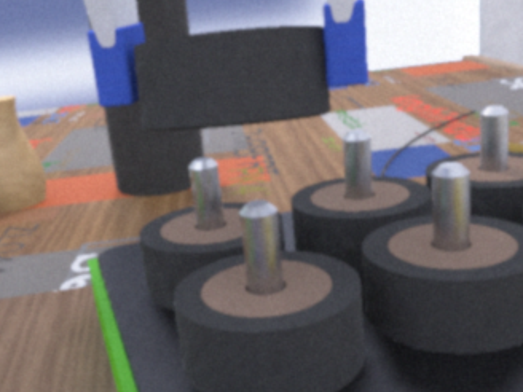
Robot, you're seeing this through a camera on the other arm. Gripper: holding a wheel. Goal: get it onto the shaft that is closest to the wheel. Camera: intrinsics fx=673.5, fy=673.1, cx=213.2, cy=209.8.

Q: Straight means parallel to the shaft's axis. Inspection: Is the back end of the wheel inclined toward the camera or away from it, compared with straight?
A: The back end is inclined 8° away from the camera.

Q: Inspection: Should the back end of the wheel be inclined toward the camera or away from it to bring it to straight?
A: The back end should be inclined 8° toward the camera.

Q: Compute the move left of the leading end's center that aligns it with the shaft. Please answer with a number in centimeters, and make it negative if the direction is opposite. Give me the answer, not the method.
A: -0.31

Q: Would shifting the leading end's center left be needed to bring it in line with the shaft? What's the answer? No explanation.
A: no

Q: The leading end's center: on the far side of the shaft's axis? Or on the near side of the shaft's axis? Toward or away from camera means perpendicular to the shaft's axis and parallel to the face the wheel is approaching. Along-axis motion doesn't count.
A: far side

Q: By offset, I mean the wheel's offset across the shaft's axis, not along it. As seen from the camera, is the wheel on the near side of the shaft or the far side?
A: far

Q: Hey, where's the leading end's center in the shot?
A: (236, 121)

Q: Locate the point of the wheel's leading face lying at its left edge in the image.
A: (143, 130)

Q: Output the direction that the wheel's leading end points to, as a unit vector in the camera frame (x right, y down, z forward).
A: [0.09, 0.98, 0.17]

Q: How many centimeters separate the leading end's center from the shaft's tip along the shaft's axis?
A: 1.84 cm

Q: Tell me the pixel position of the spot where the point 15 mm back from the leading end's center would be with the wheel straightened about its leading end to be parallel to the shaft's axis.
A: (229, 61)

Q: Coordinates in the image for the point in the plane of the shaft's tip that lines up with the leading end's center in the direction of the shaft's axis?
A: (243, 190)

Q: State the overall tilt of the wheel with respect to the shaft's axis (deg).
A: 8
